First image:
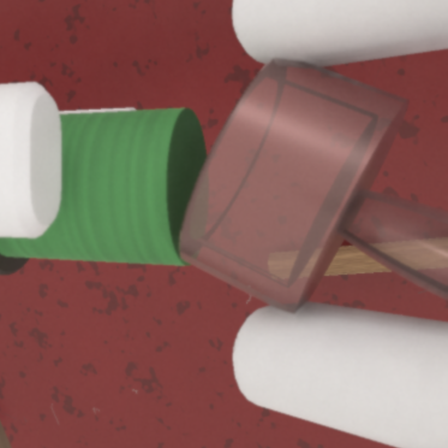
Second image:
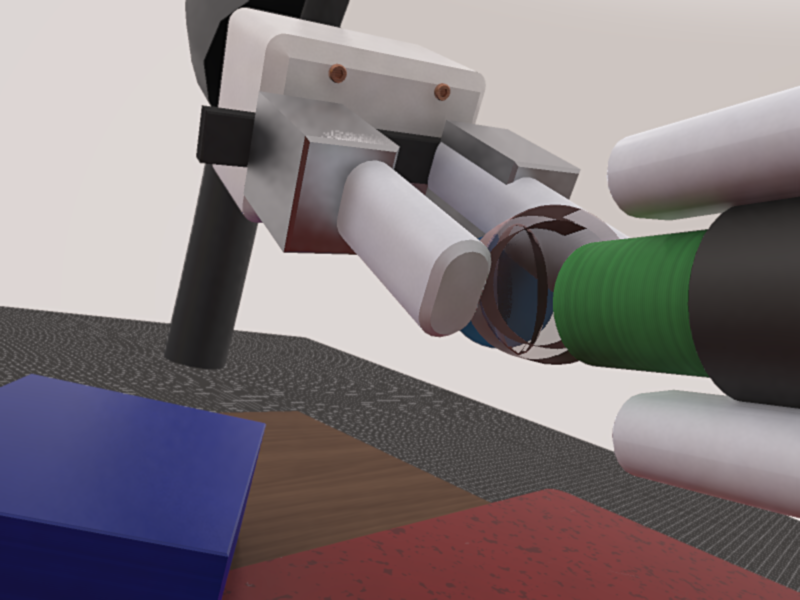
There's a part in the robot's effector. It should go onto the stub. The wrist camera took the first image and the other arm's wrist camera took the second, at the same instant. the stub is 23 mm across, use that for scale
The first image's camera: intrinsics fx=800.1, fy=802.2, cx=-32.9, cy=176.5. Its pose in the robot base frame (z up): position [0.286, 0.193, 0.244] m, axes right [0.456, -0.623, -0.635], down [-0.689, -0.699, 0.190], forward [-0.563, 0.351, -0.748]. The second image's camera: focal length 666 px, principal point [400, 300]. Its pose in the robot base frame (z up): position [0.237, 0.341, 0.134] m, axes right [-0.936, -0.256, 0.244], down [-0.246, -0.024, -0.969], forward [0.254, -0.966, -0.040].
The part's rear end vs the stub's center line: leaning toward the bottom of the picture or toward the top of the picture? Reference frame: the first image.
Down
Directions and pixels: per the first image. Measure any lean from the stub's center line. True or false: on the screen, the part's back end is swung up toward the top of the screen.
False
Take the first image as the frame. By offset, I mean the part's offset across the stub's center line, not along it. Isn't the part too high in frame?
Yes
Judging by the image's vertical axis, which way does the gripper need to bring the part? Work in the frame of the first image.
Down
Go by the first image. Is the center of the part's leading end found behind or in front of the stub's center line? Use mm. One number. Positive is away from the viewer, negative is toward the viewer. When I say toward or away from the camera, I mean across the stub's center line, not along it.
-4
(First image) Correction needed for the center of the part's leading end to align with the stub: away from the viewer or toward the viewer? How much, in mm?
Away, 4 mm
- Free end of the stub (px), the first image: [189, 186]
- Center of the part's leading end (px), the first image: [234, 159]
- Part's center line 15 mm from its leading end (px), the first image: [343, 208]
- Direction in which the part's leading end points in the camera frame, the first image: [-0.78, -0.42, 0.46]
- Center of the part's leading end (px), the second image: [556, 284]
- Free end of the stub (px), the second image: [599, 304]
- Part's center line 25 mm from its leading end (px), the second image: [522, 288]
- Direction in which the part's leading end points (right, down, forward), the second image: [0.08, -0.01, -1.00]
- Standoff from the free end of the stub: 7 mm
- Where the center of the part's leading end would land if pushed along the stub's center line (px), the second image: [584, 283]
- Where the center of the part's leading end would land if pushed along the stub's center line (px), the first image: [181, 160]
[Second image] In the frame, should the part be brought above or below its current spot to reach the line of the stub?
Below
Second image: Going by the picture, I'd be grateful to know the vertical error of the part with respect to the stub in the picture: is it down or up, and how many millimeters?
Up, 4 mm
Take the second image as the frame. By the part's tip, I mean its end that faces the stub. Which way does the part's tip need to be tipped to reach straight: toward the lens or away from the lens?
Away from the lens, by 25°.
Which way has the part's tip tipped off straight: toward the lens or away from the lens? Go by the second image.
Toward the lens, by 25°.
